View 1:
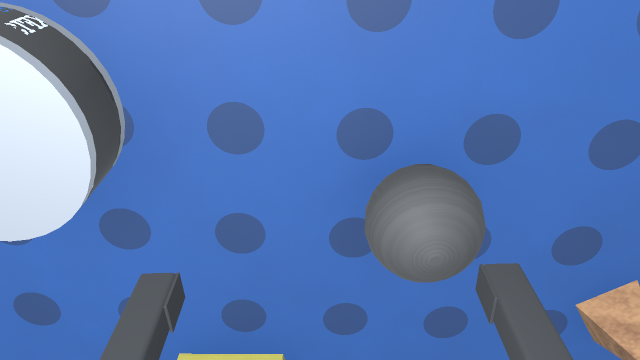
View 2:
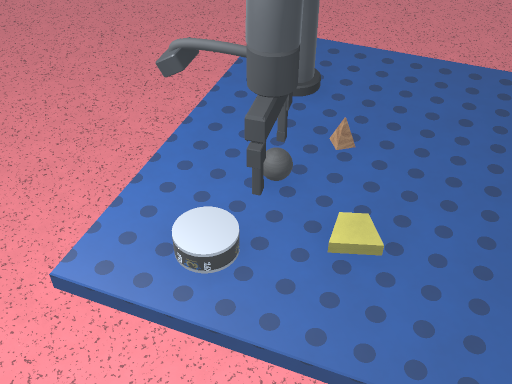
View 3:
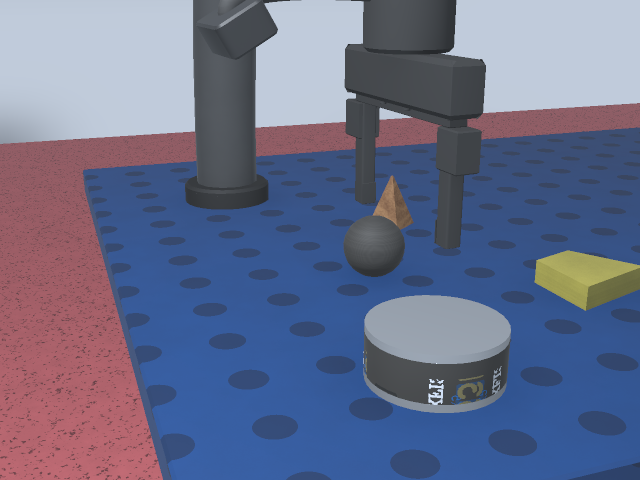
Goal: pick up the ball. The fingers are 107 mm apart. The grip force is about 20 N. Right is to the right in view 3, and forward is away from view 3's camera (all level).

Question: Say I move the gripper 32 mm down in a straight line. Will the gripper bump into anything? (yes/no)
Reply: yes
